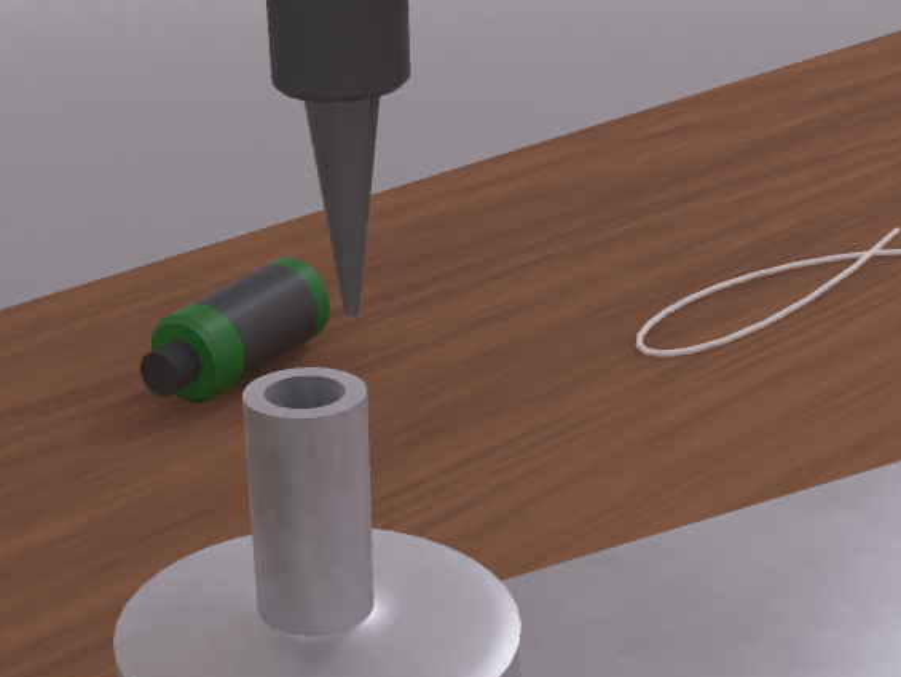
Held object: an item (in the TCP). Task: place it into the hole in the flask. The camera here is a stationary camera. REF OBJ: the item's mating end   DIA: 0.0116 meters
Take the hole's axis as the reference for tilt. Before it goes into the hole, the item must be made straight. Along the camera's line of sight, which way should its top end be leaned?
Away from the camera
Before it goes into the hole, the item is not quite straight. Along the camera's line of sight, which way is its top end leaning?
Toward the camera
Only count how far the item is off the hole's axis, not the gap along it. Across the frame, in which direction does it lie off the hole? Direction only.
right
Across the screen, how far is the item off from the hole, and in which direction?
7.7 mm to the right
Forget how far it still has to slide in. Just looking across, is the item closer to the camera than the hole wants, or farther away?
farther away
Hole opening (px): (304, 392)
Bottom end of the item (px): (352, 314)
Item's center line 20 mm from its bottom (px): (346, 189)
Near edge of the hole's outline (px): (304, 408)
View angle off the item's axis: 66.6°
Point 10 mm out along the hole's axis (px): (301, 329)
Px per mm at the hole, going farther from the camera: 2.7
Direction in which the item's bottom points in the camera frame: [0.06, 0.87, 0.48]
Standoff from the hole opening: 6.5 mm
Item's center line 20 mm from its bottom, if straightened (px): (347, 188)
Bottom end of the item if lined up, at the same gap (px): (302, 351)
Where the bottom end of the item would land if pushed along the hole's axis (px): (353, 353)
